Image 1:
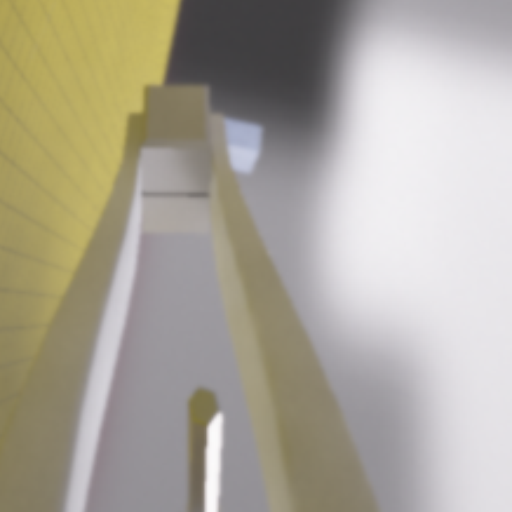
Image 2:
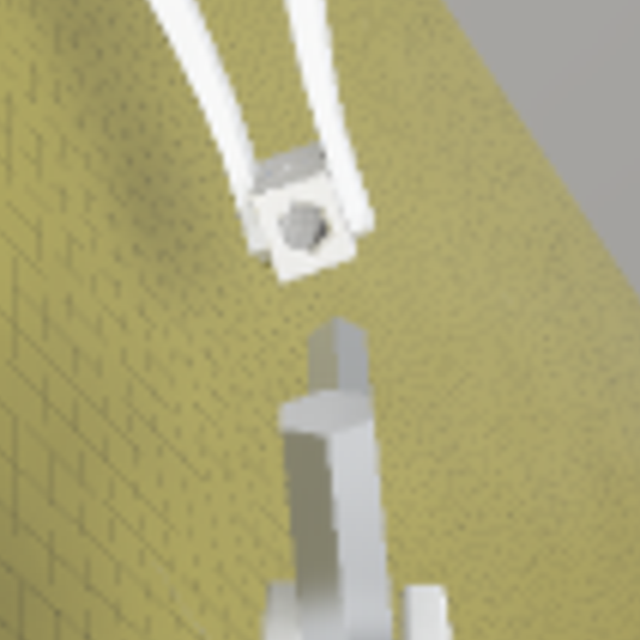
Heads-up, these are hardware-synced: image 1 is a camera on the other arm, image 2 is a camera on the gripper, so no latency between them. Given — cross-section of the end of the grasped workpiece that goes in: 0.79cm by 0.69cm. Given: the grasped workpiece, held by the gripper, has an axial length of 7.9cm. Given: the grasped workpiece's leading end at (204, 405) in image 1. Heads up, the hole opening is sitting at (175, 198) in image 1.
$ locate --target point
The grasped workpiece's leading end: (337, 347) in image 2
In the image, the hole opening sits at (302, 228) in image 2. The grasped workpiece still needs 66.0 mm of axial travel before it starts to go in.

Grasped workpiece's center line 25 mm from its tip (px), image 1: (202, 456)
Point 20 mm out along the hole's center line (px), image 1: (174, 263)
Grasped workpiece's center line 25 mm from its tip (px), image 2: (342, 443)
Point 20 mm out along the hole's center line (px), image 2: (299, 269)
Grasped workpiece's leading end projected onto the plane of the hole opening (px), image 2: (340, 194)
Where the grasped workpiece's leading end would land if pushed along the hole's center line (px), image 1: (212, 214)

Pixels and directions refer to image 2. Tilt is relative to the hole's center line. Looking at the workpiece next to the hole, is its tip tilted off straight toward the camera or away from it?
Its tip is tilted off toward the camera.

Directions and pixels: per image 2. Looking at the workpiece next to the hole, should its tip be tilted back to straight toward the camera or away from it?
Its tip should be tilted back away from the camera.

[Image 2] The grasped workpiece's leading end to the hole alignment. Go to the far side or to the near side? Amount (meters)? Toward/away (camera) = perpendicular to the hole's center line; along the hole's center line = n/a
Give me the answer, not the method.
0.0057 m to the far side

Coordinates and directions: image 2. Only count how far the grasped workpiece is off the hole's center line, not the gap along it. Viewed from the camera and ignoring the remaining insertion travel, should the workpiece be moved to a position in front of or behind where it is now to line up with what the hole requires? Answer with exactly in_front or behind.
behind

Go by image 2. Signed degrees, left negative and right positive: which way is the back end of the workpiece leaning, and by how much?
+2°

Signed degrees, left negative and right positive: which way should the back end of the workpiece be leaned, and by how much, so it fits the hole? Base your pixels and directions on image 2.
-2°

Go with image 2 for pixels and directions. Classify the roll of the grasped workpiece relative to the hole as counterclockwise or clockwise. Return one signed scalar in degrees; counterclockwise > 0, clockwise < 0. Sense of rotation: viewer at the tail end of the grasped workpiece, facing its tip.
-14

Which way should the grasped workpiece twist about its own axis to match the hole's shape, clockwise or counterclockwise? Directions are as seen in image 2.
Counterclockwise

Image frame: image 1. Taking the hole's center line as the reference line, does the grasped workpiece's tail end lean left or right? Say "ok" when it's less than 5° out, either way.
ok
